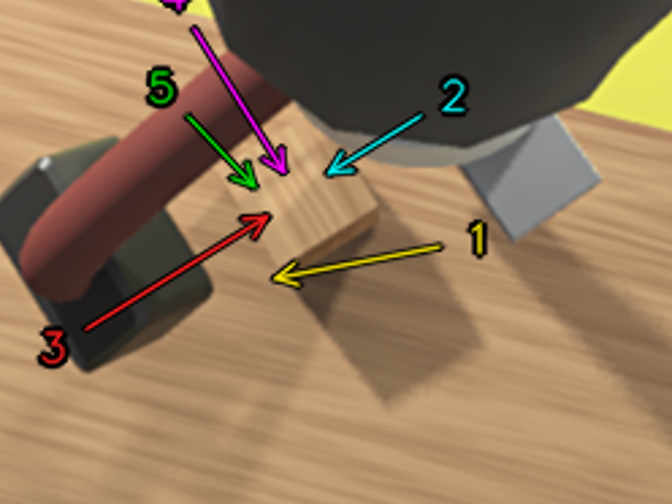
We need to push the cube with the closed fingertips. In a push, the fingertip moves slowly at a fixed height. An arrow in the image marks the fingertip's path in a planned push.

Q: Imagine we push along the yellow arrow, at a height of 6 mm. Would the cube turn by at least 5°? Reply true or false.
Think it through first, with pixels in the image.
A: The push goes from (439, 246) to (275, 278).
In the image, it goes mostly left.
The center of mass is at (300, 196). Projected to the push's height, it's at (302, 201).
The push's line passes below the center of mass.
Pushing left, below the center of mass, turns it clockwise.
Answer: true
